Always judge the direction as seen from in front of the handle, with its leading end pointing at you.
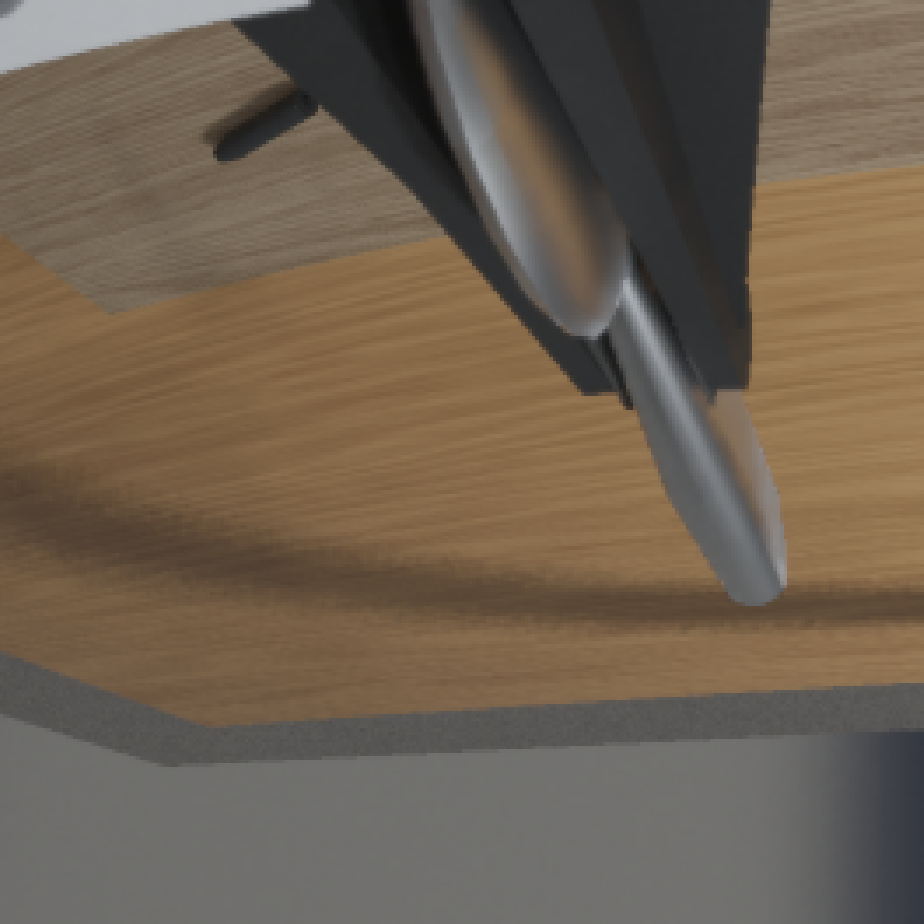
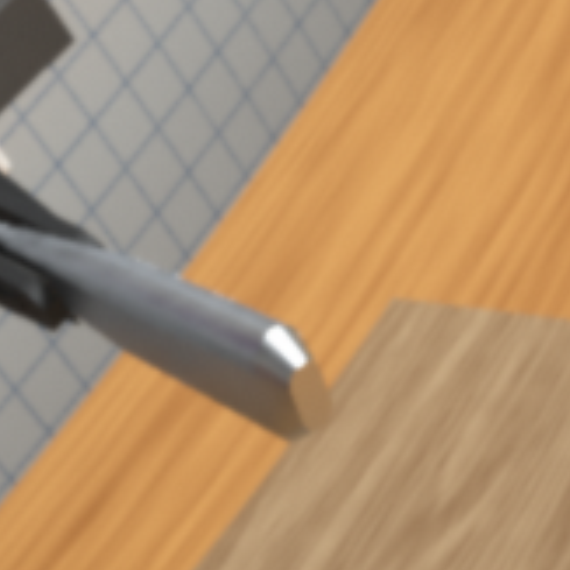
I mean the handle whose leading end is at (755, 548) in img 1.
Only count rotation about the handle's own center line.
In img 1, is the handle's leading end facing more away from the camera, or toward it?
Away

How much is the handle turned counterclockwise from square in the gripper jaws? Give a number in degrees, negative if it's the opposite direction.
-7.5

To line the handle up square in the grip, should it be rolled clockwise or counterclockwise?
Counterclockwise
